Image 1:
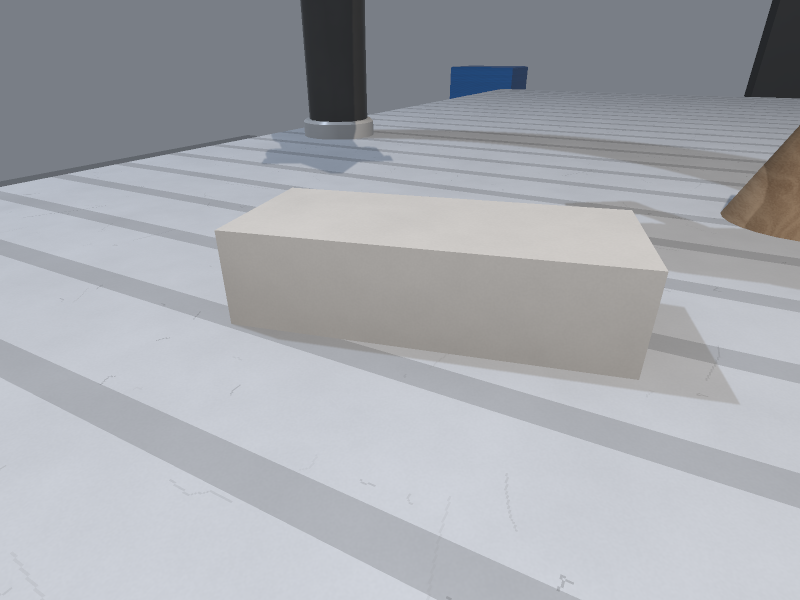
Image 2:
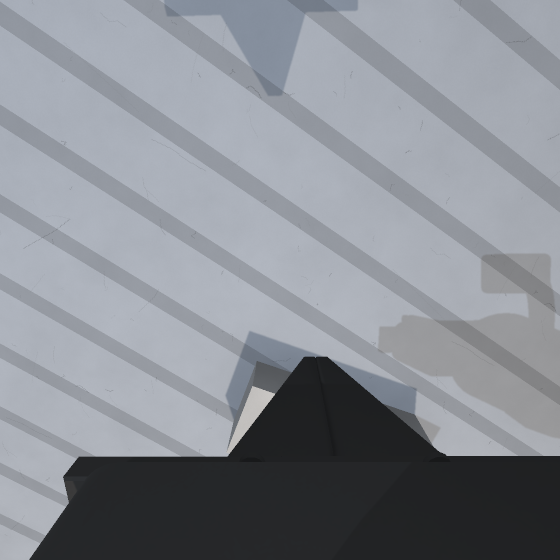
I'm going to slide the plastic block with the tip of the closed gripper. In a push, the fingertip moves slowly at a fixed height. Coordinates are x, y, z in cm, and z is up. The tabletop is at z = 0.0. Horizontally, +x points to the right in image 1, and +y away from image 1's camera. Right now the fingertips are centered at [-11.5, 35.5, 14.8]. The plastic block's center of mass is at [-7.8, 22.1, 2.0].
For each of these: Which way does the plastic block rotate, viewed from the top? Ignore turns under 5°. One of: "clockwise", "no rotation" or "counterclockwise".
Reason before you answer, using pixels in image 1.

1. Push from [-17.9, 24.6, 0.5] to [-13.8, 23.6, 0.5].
Center of mass: [434, 266]
Path: [210, 274] to [294, 284]
Looking along the push, its line passes 0.1 cm right of the center of mass.
That leaves almost no lever to turn it.
Answer: no rotation
